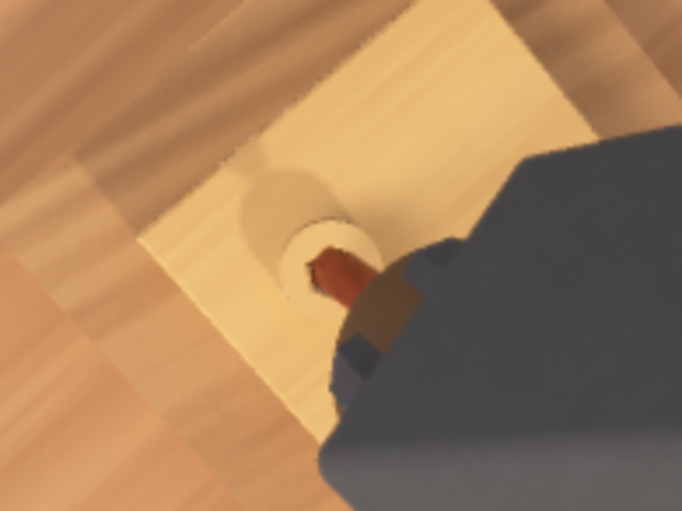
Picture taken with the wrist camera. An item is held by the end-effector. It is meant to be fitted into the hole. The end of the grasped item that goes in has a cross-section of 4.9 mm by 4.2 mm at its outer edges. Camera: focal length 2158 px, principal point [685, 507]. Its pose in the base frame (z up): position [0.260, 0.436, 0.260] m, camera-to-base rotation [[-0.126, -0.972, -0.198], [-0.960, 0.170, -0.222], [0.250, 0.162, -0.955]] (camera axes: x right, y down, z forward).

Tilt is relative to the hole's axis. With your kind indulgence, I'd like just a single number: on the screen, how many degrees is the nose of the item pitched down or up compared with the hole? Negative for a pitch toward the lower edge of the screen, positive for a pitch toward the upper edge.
+3°
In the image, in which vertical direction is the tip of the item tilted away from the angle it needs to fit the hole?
Up
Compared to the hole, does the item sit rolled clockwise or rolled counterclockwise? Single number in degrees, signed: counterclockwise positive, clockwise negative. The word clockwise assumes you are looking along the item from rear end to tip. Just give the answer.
+3
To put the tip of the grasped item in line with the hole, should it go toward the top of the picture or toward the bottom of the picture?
Down
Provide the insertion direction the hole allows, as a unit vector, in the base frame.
[0.00, 0.00, -1.00]
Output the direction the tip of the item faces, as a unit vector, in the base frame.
[0.06, 0.03, -1.00]
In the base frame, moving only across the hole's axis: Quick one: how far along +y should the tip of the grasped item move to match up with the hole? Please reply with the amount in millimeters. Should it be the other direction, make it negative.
-0.2
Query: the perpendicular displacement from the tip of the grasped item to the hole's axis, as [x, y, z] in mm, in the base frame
[-0.8, -0.2, 0.0]
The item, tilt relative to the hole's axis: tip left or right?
Left
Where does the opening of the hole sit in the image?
[332, 272]
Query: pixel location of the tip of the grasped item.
[333, 267]
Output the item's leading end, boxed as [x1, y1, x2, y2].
[312, 245, 355, 288]
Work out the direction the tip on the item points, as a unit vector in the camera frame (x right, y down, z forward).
[-0.29, -0.21, 0.93]
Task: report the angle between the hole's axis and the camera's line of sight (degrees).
6 degrees
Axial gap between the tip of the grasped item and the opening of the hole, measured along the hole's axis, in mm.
Can't tell exactly from nearly end-on: probably 0 to 11 mm. A side view would settle it.
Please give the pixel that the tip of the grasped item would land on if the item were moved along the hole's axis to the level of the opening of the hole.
[329, 264]
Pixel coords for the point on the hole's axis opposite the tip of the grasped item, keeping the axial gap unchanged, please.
[336, 274]
